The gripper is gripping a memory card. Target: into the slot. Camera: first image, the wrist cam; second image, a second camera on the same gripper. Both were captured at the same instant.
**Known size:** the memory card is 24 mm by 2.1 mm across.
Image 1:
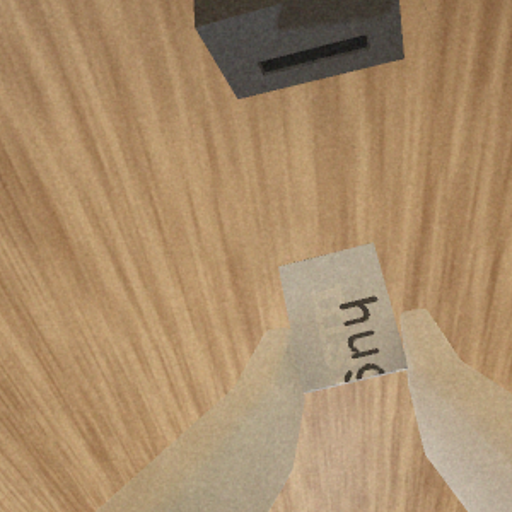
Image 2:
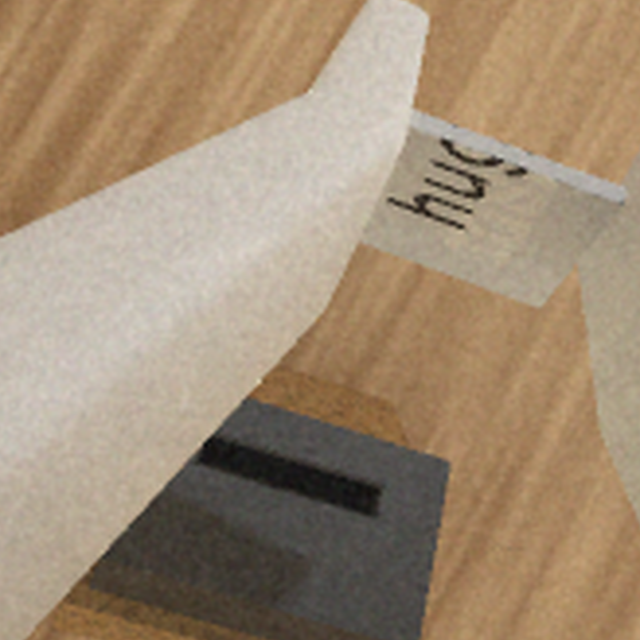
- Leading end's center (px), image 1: (326, 255)
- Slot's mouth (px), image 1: (313, 56)
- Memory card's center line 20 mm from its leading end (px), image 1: (343, 331)
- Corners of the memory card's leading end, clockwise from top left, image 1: (278, 265), (373, 241), (373, 245), (279, 269)
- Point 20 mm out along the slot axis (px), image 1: (322, 128)
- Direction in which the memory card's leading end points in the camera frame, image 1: [-0.19, -0.91, 0.37]
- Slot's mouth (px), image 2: (290, 474)
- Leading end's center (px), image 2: (446, 266)
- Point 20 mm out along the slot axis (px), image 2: (325, 435)
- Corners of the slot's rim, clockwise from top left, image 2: (207, 433), (379, 486), (373, 515), (198, 461)
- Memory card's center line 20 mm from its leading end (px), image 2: (482, 201)
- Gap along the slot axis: 45.1 mm
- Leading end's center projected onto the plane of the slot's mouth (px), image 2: (348, 382)
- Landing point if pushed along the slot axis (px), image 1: (308, 99)
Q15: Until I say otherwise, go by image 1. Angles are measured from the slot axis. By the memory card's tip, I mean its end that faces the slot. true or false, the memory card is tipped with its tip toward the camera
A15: false
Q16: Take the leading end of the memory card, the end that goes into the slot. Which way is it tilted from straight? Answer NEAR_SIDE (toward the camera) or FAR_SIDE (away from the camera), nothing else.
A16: FAR_SIDE
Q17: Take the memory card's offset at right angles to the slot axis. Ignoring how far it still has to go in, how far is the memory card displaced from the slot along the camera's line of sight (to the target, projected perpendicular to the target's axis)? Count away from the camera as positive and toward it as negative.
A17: +15.7 mm
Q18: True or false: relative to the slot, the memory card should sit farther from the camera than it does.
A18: False
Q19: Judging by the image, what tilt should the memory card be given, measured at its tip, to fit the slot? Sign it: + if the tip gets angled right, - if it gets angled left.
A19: 6°
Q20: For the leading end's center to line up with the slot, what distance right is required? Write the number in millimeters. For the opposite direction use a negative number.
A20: 2.5
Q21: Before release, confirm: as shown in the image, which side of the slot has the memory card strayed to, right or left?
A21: Left
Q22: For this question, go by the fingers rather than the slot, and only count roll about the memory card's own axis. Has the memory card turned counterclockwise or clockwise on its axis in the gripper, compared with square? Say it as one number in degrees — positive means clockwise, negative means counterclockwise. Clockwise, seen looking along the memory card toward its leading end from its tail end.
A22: 0
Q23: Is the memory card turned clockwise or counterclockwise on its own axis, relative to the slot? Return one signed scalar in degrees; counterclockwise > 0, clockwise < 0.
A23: -5
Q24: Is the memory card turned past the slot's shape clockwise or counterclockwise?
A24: clockwise
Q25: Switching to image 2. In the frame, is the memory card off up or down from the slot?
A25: up
